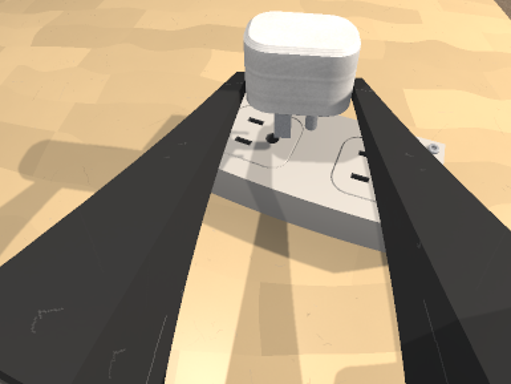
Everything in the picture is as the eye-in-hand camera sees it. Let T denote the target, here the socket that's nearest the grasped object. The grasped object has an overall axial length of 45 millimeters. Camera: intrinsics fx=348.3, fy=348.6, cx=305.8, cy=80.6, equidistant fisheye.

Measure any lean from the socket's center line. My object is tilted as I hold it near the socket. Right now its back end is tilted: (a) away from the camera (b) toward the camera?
a
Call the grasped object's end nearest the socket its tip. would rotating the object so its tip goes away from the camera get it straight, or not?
yes
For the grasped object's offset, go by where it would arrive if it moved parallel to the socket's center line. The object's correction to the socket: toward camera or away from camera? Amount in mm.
Away from camera, 6.1 mm.
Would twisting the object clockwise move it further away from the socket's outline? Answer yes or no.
No
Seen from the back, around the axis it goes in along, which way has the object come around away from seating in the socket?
Counterclockwise
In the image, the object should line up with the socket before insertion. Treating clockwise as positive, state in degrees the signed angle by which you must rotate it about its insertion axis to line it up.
+19°
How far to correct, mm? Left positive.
15.1 mm
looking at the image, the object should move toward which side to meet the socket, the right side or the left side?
the left side
